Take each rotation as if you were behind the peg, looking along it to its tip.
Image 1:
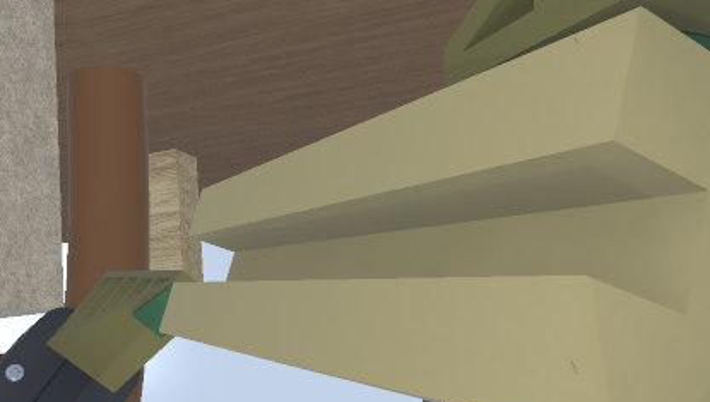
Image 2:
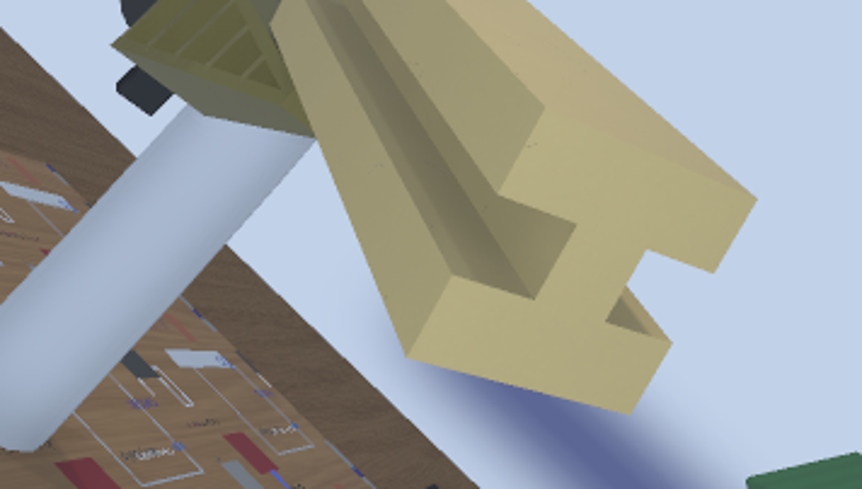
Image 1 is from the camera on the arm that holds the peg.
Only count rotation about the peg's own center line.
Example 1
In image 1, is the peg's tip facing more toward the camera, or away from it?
away
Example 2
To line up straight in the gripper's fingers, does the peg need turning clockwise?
no
